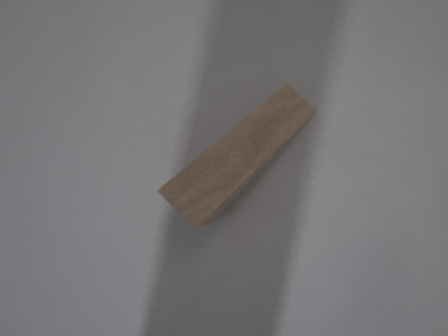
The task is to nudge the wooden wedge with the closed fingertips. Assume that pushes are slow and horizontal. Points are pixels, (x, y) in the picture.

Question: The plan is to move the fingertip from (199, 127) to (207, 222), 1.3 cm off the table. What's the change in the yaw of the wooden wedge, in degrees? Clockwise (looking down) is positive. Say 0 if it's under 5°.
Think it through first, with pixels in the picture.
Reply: In the picture, it goes mostly down.
The center of mass is at (230, 165).
The push's line passes left of the center of mass.
Pushing down, left of the center of mass, turns it counterclockwise.
Answer: -40
